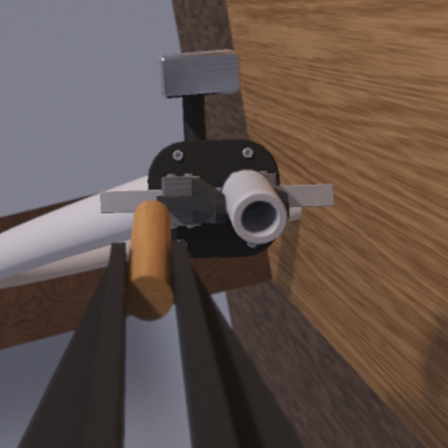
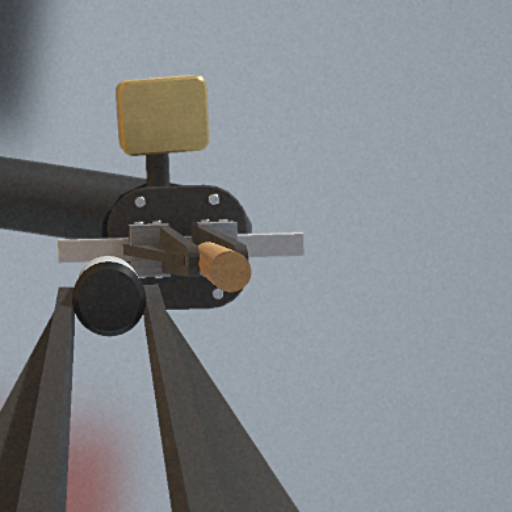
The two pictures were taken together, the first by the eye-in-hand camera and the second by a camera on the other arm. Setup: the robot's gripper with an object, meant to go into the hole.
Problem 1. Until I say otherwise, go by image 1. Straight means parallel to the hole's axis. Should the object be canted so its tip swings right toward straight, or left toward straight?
Left
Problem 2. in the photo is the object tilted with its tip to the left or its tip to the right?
right
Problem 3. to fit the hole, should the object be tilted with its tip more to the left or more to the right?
left
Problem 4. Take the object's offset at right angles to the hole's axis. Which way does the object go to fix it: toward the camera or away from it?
Away from the camera, 11.4 mm.
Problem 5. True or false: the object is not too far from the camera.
True
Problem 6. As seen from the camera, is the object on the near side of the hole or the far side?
near
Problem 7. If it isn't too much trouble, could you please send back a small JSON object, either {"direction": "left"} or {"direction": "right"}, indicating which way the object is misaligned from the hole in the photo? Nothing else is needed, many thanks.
{"direction": "left"}
